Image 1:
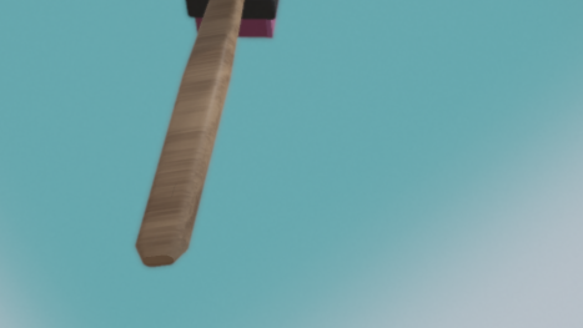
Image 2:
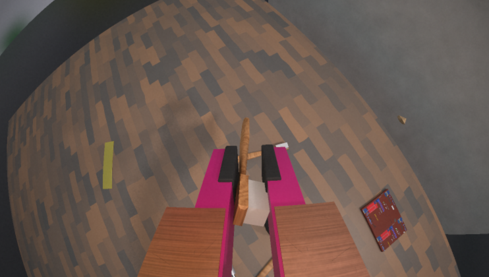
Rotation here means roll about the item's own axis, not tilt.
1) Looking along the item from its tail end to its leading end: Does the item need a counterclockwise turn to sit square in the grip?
Yes
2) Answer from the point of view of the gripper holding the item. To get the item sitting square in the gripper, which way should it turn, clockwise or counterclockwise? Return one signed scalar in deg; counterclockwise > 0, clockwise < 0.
+16
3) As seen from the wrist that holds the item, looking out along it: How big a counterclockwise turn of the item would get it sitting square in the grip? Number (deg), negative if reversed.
+16
